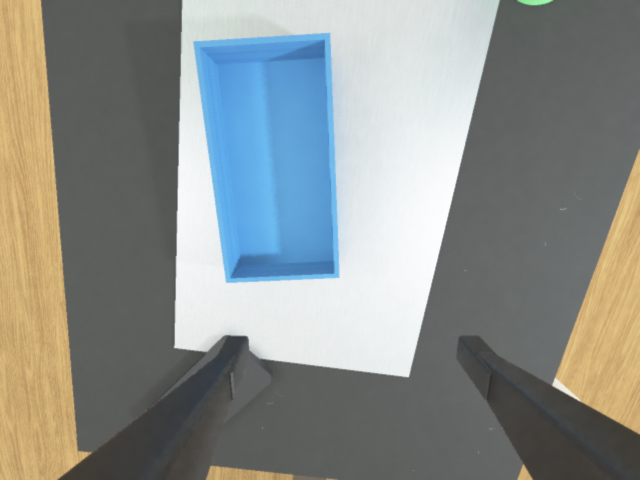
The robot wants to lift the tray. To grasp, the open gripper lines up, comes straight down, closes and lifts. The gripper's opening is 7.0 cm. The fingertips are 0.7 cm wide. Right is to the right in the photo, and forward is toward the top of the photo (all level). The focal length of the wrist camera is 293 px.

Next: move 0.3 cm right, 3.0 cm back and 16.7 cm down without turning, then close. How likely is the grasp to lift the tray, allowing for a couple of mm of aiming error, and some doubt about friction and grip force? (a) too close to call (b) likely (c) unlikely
c
